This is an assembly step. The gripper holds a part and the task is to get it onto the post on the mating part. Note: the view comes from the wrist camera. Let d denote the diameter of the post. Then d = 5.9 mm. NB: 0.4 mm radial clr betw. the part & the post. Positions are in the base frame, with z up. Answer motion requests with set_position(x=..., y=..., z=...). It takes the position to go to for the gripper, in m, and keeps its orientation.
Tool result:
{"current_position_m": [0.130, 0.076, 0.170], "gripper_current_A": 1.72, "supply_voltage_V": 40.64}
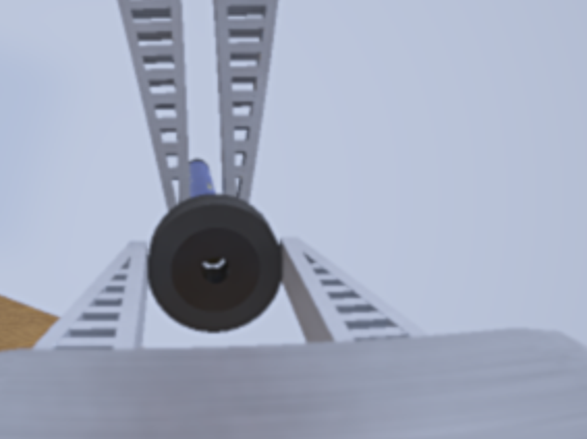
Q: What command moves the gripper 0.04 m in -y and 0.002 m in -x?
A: set_position(x=0.128, y=0.036, z=0.170)
